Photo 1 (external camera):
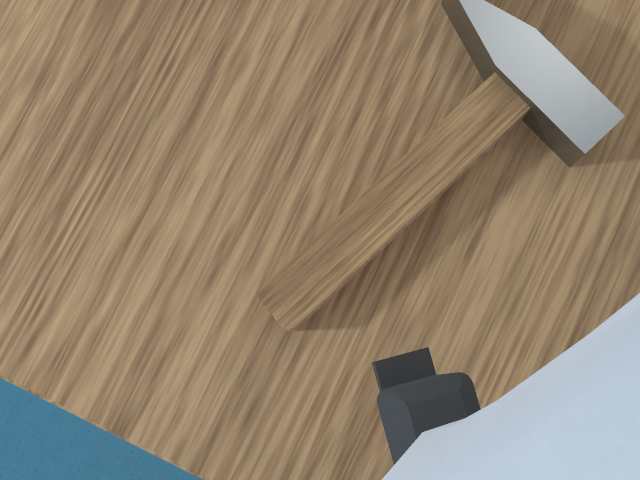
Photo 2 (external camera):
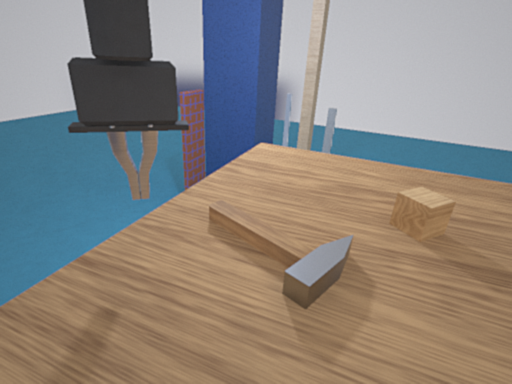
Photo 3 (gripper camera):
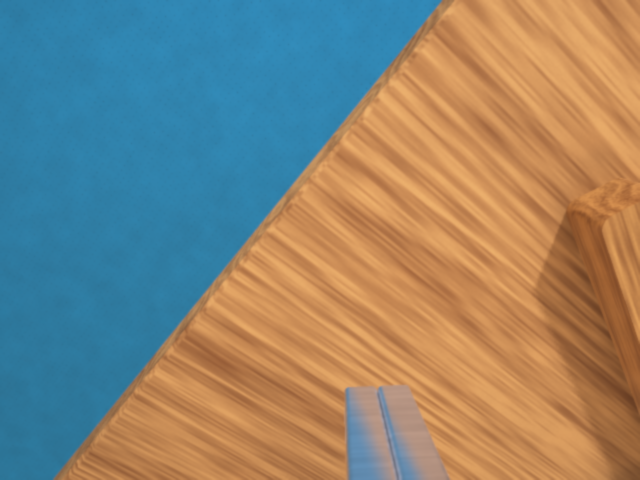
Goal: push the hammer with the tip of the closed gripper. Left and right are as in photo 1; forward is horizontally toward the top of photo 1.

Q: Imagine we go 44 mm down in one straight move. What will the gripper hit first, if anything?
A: Nothing
